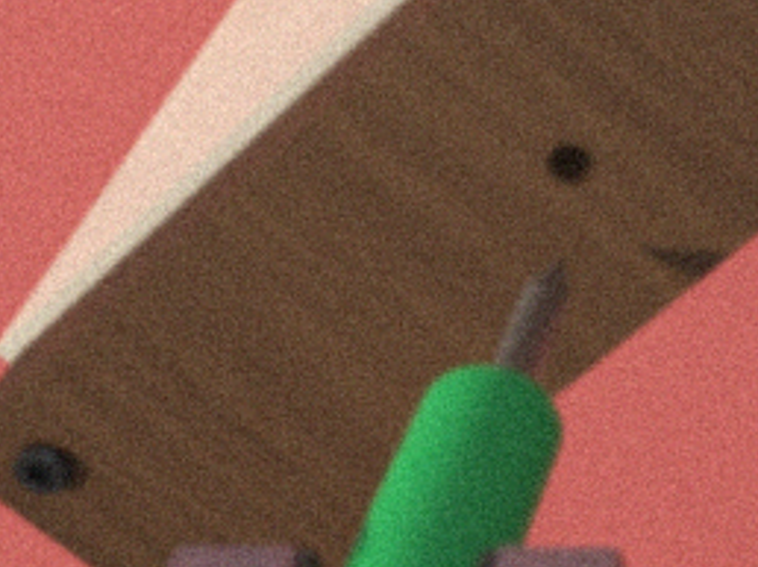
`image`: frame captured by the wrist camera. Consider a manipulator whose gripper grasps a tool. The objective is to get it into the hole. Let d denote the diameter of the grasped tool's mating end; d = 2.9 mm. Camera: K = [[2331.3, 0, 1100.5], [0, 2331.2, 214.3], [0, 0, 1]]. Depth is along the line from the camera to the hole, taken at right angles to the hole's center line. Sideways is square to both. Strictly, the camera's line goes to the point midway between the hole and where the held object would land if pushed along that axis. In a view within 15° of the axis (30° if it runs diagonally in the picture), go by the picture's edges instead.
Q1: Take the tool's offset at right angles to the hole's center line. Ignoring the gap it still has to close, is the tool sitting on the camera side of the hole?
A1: No
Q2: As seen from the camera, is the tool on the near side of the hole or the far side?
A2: far
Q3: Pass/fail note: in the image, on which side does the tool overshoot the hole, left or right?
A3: Right
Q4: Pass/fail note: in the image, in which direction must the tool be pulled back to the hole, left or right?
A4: Left
